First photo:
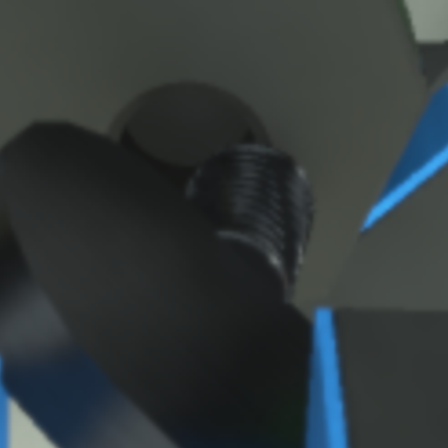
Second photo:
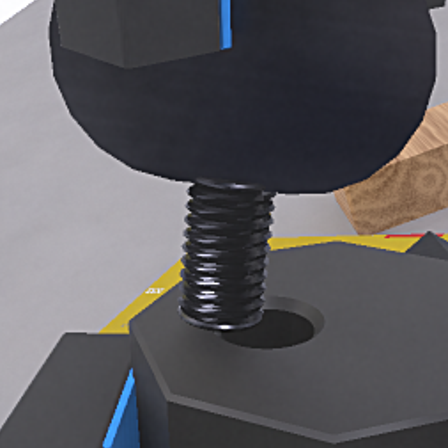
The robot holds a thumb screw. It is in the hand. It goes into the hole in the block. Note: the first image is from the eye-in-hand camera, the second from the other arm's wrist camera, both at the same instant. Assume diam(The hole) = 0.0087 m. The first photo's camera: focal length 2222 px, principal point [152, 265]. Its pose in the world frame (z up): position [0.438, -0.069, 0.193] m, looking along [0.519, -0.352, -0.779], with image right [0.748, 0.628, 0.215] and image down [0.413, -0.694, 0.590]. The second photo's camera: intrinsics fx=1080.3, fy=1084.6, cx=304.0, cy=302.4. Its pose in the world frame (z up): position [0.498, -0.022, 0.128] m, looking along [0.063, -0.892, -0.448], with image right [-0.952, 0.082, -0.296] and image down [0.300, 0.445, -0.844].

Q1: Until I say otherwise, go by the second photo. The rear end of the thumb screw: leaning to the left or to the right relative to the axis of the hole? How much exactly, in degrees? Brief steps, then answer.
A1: Leading end at [219, 316]
20 mm back along its center line: [240, 98]
If it were straight, that would be at [212, 102]
The difference has a component of 27.9 px to the right
At about 11.9 px/mm, that's 27.9 / 11.9 = 2.3 mm
Its rear end leans asin(2.3 / 20) = 7° that way, so its leading end points to the left
So: right, 7°
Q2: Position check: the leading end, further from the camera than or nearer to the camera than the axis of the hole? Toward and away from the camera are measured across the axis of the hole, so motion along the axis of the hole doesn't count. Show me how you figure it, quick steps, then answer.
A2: The second photo: leading end at [219, 316], hole at [267, 321]
The first photo: leading end at [252, 198], hole at [186, 161]
Let g be the gap along the axis, d the offset away from the second photo's camera, and s the offset to the right in the second photo
s ≈ -4.4 mm
In the second photo it looks 0.5 mm out along the axis: 0.89 g + 0.46 d + 0.01 s = 0.5
In the first photo it looks 4.1 mm across the axis (right is positive): -0.64 d - 0.77 s = 4.1
Solving: g = 1.2 mm, d = -1.1 mm
So: nearer
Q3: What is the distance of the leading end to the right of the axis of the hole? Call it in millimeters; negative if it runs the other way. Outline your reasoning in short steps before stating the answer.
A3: Leading end at [219, 316], hole at [267, 321]
Gap along the axis ≈ 1.2 mm
Pushed straight in, it lands at [220, 328]
Its miss has a component of 47.7 px to the left
Scale that way ≈ 10.81 px/mm
Offset = 47.7 / 10.81 = 4.4 mm
So: -4.4
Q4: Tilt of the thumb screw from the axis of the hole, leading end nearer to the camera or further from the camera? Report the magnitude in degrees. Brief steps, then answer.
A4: If it were straight, the thumb screw would be seen about 63° from end-on
It's seen about 68° from end-on
Its rear end leans 68 - 63 = 5° further from the camera, so its leading end points nearer to the camera
So: nearer, 5°
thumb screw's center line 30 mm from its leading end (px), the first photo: [175, 438]
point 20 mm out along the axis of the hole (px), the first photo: [184, 307]
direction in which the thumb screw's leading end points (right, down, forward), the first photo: [0.17, -0.43, 0.89]
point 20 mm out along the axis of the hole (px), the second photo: [265, 111]
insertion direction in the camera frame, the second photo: [0.00, 0.89, 0.45]
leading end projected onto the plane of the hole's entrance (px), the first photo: [252, 191]
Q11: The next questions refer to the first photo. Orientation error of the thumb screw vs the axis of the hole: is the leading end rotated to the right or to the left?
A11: right
